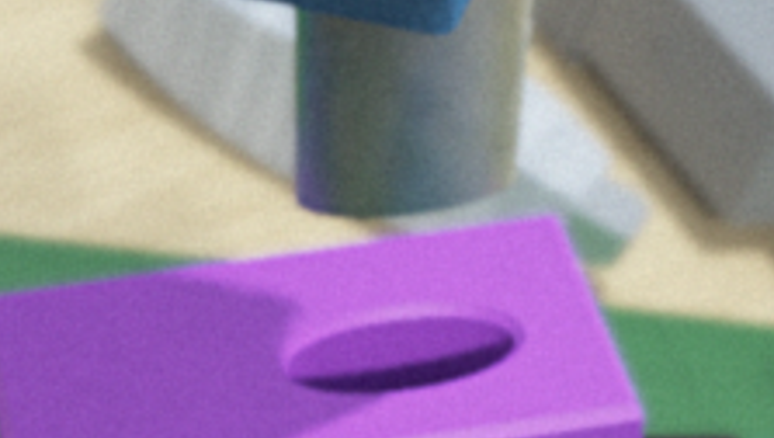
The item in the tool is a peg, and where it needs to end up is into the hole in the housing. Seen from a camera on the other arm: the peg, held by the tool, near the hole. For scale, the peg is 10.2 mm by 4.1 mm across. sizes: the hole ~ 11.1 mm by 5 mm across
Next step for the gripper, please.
It's lined up and straight, so slide it straight in.
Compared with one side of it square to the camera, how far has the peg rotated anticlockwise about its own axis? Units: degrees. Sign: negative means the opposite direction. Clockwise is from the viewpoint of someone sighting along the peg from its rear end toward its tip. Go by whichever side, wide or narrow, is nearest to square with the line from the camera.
15
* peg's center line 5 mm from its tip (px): [410, 94]
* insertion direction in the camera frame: [0.01, 0.64, 0.77]
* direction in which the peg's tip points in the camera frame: [0.01, 0.64, 0.77]
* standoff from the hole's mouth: 9.7 mm
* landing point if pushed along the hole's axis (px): [400, 348]
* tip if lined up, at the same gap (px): [408, 186]
